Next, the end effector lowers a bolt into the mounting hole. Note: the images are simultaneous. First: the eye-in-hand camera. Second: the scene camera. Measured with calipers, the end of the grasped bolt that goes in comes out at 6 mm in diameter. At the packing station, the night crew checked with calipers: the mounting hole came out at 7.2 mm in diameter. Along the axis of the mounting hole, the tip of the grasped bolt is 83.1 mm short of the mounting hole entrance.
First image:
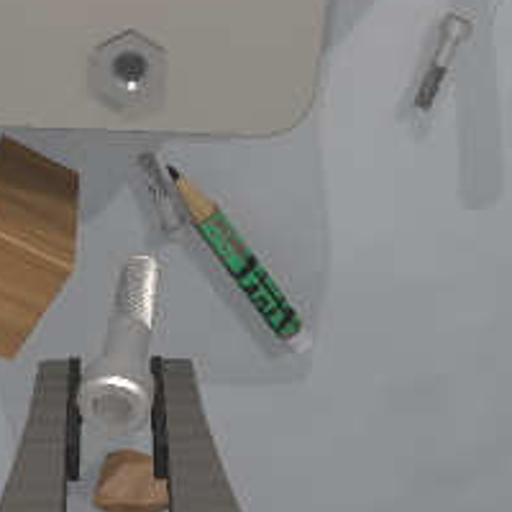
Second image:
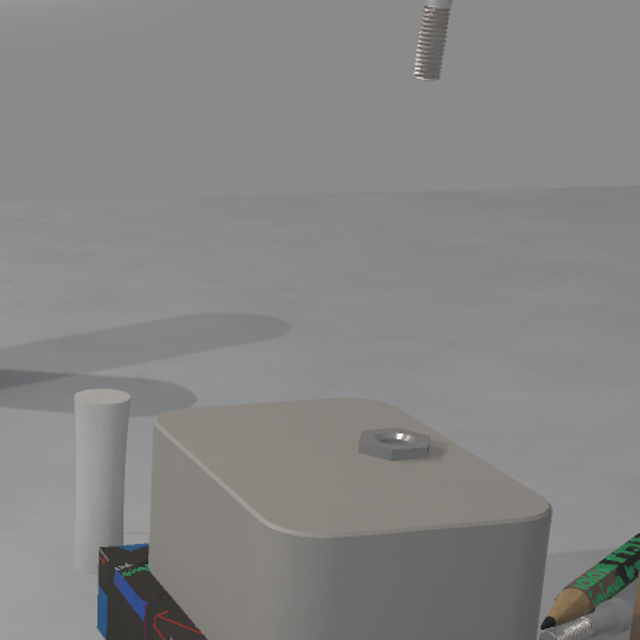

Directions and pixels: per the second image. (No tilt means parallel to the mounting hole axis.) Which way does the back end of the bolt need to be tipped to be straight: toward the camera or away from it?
The back end needs to be tipped away from the camera.
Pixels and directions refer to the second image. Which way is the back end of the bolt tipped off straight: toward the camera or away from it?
The back end is tipped toward the camera.
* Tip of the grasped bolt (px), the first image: [141, 270]
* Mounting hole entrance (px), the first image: [129, 70]
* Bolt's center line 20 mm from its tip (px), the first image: [124, 352]
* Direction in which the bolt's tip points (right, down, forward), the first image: [0.12, -0.45, 0.88]
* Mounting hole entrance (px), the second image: [394, 438]
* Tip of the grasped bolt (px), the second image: [426, 77]
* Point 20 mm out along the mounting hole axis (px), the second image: [402, 356]
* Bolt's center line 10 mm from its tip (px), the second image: [433, 31]
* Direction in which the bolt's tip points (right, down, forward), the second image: [-0.01, 0.88, 0.47]
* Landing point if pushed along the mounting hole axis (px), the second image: [394, 438]
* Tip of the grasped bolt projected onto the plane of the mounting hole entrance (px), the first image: [129, 70]
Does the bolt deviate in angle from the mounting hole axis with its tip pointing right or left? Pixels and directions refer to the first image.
Right
